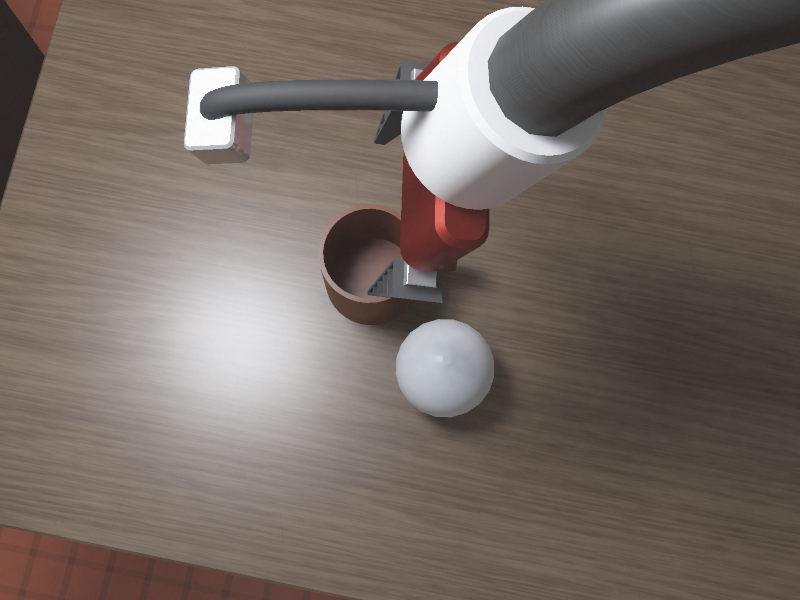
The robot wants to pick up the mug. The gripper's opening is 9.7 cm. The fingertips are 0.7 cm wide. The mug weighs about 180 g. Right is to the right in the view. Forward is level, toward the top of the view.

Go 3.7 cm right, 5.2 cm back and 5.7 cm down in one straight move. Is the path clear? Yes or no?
Yes
